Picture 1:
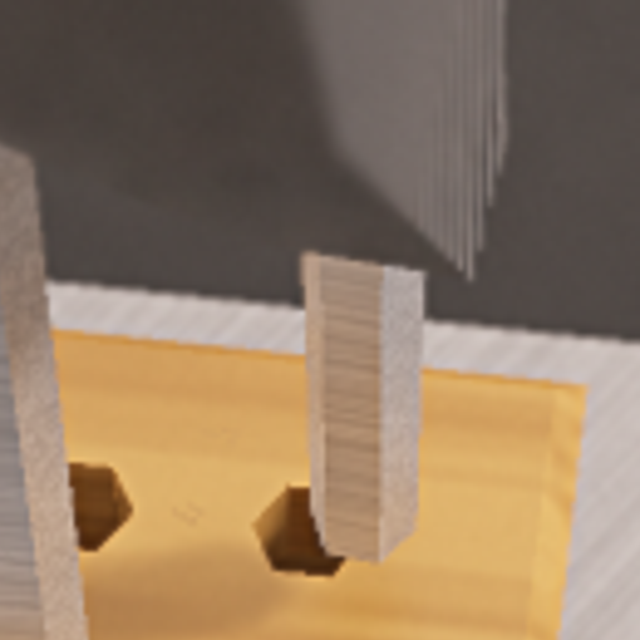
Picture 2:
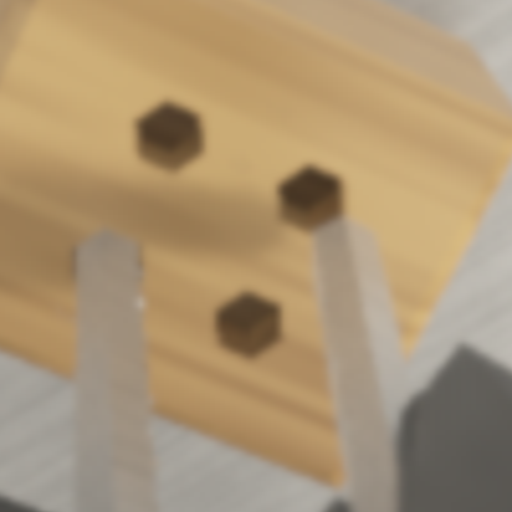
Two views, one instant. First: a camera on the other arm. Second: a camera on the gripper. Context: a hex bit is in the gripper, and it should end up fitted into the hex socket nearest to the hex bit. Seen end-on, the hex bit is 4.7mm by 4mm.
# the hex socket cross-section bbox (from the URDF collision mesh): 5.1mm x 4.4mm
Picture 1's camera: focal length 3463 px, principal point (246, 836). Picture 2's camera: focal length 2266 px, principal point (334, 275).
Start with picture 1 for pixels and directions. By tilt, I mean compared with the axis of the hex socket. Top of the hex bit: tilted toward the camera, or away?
Toward
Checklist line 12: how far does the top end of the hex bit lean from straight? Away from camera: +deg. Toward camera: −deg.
-4.4°
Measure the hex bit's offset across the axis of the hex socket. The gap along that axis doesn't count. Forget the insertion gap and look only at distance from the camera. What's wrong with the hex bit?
Too close to the camera.
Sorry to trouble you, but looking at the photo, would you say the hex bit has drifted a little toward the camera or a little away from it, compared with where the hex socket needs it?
toward
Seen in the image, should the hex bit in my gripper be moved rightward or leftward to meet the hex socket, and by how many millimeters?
Leftward, 2 mm
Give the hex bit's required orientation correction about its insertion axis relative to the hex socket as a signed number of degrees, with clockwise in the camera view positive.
-5.6°
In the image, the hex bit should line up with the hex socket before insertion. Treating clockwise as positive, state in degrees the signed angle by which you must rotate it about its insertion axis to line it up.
-5.6°
